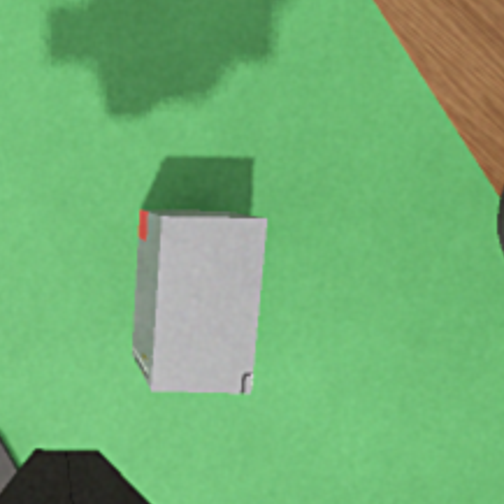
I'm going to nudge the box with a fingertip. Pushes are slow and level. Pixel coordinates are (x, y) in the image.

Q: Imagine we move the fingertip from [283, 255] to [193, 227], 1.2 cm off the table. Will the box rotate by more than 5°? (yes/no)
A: yes
